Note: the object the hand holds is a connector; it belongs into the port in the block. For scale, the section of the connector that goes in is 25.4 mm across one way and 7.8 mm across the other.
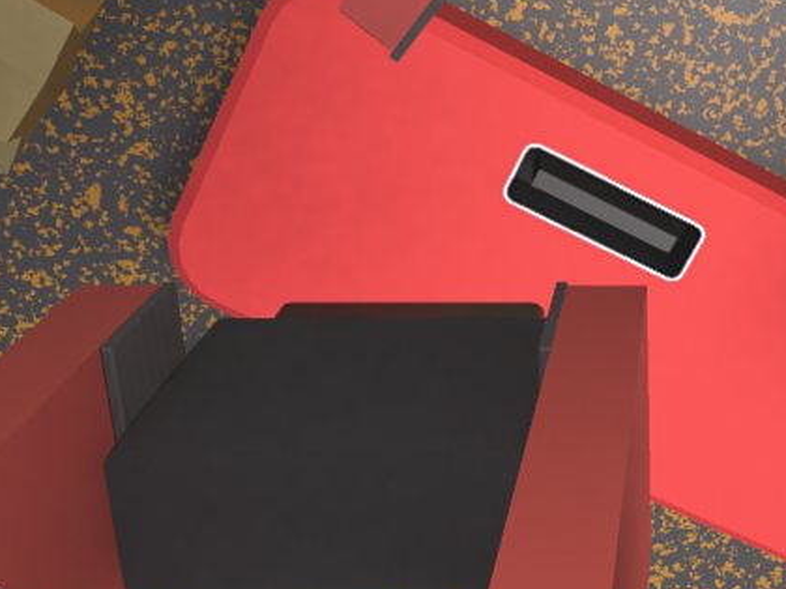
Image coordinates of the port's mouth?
x=605, y=213

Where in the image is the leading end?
x=414, y=339

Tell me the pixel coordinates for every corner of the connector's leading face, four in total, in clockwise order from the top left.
x=278, y=301, x=544, y=301, x=548, y=377, x=287, y=377

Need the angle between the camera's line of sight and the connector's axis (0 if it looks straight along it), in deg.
23°

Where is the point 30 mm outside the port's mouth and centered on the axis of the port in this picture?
x=612, y=299

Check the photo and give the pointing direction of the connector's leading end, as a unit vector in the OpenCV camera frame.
[0.00, -0.40, 0.92]

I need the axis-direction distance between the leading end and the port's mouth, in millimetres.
56.5 mm

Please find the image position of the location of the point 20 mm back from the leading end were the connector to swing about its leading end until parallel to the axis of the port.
x=396, y=432

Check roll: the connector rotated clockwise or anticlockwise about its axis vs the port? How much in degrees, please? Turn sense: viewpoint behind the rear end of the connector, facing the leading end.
Anticlockwise, 29°

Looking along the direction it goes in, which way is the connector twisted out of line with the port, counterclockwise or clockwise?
It's twisted 29° counterclockwise out of line.

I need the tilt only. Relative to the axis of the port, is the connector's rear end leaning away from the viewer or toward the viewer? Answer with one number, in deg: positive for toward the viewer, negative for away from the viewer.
2

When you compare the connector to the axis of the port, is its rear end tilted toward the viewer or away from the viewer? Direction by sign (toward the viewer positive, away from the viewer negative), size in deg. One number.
2

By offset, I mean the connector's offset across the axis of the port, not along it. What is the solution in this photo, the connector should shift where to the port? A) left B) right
B

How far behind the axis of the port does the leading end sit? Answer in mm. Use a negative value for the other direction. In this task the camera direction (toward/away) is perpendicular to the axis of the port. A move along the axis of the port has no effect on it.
-5.2

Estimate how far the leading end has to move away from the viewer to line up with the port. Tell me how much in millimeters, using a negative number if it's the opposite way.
5.2

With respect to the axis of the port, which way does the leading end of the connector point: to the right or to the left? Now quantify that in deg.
Right, 5°

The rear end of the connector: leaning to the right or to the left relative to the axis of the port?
Left

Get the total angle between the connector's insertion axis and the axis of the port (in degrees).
6°
